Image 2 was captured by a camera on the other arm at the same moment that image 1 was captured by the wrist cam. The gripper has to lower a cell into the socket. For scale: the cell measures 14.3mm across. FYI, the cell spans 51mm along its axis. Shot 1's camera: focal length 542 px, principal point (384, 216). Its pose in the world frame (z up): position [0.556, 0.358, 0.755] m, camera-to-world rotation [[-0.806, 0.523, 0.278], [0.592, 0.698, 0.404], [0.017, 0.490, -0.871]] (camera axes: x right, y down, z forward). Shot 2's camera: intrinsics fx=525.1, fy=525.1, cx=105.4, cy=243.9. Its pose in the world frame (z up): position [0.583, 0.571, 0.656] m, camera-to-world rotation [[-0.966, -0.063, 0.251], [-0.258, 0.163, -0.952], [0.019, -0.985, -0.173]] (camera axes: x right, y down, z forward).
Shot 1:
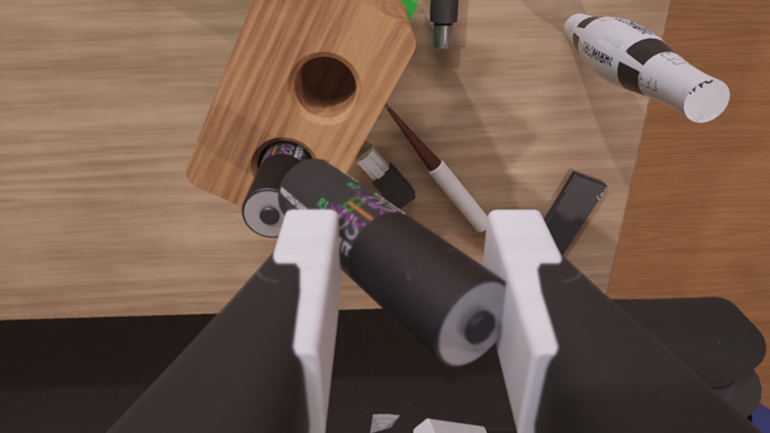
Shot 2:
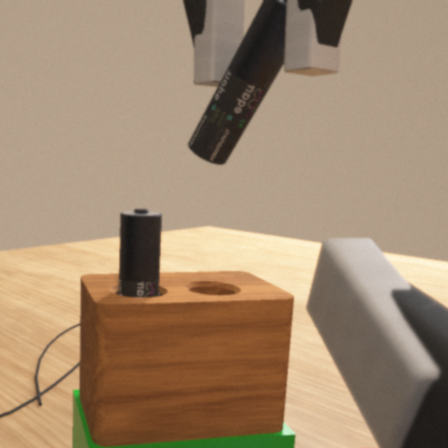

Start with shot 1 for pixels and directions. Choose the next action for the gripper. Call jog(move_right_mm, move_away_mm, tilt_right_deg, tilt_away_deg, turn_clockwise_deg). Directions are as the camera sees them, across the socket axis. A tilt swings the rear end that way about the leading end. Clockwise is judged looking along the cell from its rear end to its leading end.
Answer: jog(-2.3, -6.8, -31, 11, 0)
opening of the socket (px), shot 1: (325, 89)
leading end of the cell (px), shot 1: (309, 191)
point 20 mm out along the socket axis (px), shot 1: (318, 113)
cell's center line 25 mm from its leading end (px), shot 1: (376, 244)
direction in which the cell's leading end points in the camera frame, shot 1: [-0.55, -0.40, 0.73]
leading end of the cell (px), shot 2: (206, 153)
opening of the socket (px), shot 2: (212, 287)
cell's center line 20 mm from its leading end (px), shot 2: (236, 99)
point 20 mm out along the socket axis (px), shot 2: (215, 232)
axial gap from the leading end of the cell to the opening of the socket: 48 mm
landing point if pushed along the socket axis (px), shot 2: (199, 291)
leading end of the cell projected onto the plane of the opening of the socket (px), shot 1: (327, 114)
